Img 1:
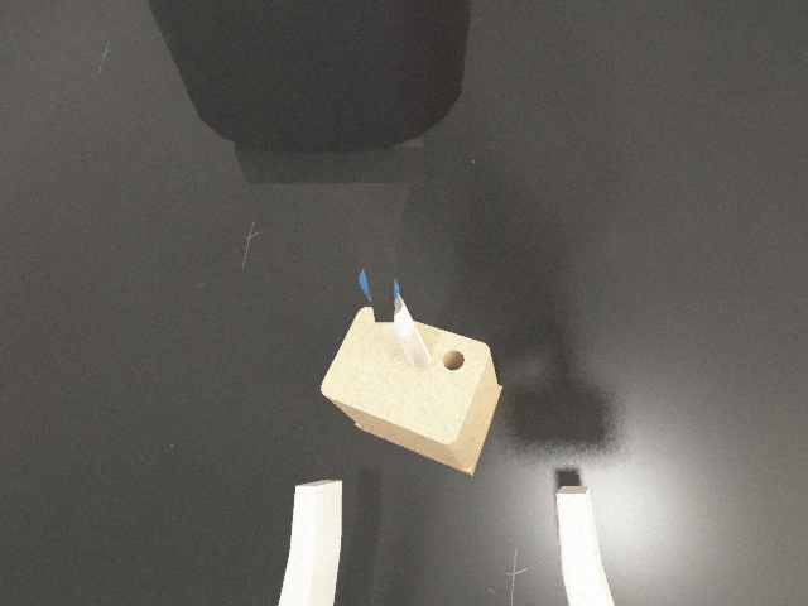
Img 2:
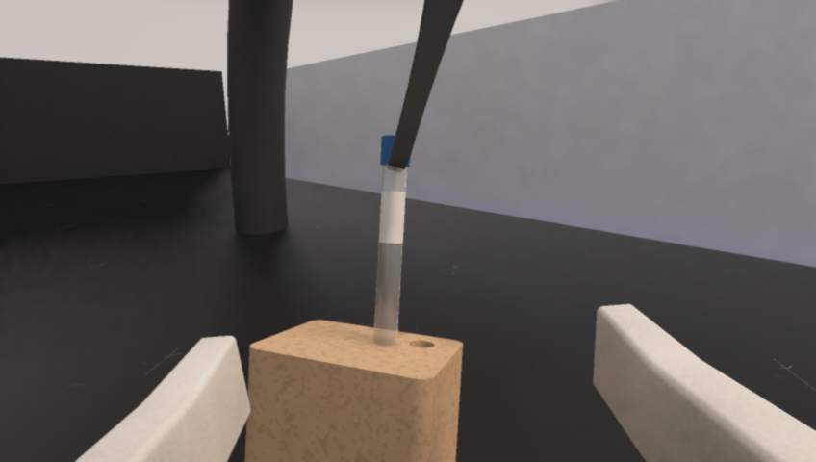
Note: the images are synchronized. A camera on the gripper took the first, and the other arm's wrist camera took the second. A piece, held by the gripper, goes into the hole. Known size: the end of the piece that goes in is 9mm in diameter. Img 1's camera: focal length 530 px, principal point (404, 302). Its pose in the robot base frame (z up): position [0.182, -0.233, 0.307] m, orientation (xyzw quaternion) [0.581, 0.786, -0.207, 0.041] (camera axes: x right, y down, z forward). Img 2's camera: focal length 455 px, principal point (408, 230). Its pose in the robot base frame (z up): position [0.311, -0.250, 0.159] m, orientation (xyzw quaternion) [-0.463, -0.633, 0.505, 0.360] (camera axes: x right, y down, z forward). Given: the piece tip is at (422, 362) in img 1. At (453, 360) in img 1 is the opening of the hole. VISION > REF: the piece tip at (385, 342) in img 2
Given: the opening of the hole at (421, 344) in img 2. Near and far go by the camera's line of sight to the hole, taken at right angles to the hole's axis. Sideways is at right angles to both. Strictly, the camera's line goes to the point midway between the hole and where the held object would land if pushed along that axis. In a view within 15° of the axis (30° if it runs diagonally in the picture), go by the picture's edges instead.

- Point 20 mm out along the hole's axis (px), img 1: (446, 342)
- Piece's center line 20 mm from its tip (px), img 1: (413, 345)
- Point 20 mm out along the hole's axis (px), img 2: (424, 292)
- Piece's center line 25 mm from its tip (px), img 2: (388, 277)
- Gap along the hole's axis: 0.1 mm
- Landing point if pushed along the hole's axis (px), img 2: (385, 342)
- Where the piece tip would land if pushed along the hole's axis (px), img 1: (422, 362)

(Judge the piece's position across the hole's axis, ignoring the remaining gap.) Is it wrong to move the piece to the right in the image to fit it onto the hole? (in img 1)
No

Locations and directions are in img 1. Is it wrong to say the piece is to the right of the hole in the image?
Yes

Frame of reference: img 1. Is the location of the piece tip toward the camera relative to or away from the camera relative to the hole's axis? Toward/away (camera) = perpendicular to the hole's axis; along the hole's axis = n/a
Away

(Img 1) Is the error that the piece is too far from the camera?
Yes
